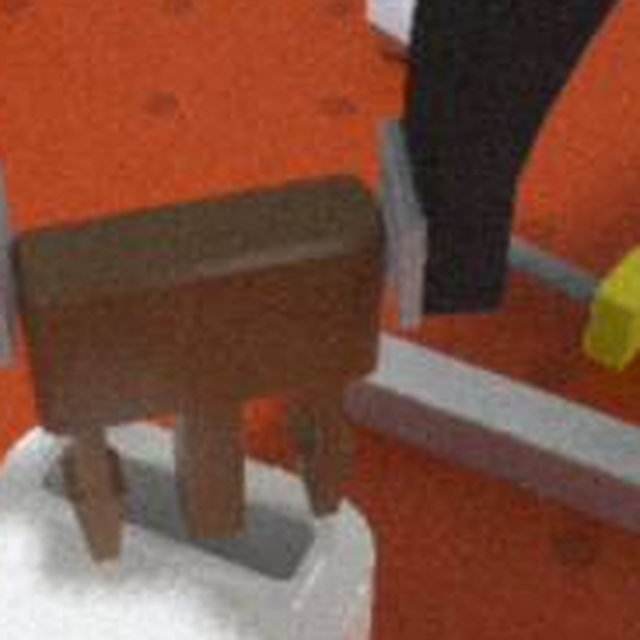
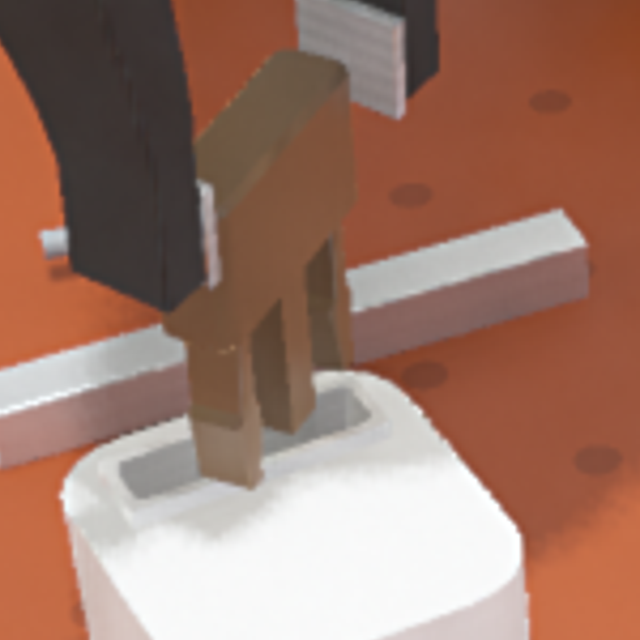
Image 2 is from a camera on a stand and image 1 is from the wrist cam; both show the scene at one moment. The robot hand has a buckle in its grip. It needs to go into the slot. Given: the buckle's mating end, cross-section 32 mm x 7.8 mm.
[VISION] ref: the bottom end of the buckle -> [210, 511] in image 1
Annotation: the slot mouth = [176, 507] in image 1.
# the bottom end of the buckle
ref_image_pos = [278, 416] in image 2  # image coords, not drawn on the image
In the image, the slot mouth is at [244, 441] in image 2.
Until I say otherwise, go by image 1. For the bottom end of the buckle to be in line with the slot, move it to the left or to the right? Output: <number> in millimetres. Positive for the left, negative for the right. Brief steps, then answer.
Bottom at [210, 511], slot at [176, 507]
Gap along the axis ≈ 2.6 mm
Pushed straight in, it lands at [210, 525]
Its miss has a component of 33.7 px to the right
Scale that way ≈ 8.59 px/mm
Offset = 33.7 / 8.59 = 3.9 mm
Answer: 3.9
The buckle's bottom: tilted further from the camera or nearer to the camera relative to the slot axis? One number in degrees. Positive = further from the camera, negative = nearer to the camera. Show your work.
If it were straight, the buckle would be seen about 39° from end-on
It's seen about 36° from end-on
Its upper end leans 39 - 36 = 3° nearer to the camera, so its bottom points further from the camera
Answer: 3
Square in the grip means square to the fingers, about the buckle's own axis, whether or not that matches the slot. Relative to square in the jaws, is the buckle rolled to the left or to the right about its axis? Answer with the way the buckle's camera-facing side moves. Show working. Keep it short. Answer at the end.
Across its bottom, its midline runs from [86, 536] to [331, 486]
Square in the fingers, that would run from [85, 519] to [335, 502]
So it's rolled about 9° to the right
Answer: right
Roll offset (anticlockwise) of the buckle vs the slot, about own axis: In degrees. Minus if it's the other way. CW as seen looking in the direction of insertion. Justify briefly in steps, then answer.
Across its bottom, its midline runs from [86, 536] to [331, 486]
Matched to the slot, that would run from [100, 468] to [326, 556]
So it's rolled about 39° anticlockwise
Answer: 39
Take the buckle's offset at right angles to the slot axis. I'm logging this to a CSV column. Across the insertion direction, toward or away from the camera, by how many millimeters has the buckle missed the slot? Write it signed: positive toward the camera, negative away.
2.9
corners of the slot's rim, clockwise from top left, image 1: [72, 436], [321, 528], [289, 585], [36, 487]
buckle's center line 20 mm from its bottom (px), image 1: [205, 397]
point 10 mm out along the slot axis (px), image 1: [172, 451]
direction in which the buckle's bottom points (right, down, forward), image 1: [0.04, 0.72, 0.70]
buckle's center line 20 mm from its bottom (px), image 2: [265, 291]
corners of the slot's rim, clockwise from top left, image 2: [110, 464], [347, 383], [375, 419], [137, 502]
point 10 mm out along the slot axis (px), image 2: [234, 379]
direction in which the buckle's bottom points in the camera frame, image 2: [-0.01, 0.73, 0.69]
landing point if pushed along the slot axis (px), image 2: [280, 432]
